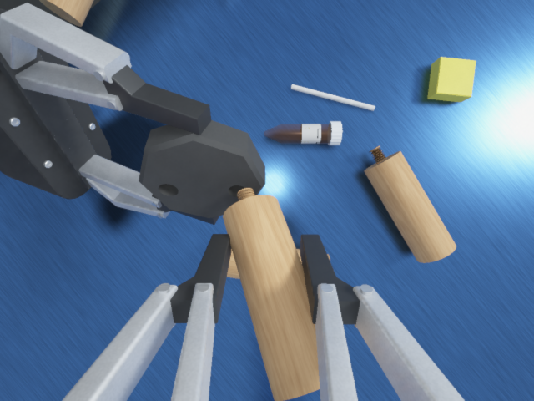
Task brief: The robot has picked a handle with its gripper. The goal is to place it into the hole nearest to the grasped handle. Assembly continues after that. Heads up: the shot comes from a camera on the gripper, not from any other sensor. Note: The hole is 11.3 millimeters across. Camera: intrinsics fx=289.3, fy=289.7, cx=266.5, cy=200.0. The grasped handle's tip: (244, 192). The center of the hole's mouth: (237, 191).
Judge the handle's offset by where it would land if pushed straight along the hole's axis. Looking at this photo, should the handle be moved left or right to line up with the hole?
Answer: It should be moved left.

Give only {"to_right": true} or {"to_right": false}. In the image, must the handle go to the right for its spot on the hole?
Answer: {"to_right": false}

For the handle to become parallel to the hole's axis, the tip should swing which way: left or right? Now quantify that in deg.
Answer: right, 18.1°

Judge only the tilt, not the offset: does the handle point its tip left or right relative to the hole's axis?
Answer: left

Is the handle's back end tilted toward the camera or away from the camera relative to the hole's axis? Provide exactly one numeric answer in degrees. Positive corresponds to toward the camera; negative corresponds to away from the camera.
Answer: -8.0

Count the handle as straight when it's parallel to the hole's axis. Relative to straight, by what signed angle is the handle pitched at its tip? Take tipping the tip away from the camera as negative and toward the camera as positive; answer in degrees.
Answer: +8.0°

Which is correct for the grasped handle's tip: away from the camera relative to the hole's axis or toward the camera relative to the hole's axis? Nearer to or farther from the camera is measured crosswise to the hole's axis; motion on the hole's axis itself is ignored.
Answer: toward
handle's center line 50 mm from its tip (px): (272, 275)
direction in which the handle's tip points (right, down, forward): [-0.31, -0.85, 0.43]
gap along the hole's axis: 1.6 mm
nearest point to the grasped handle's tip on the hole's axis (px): (237, 193)
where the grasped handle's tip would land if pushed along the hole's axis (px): (245, 189)
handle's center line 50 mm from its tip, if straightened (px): (241, 274)
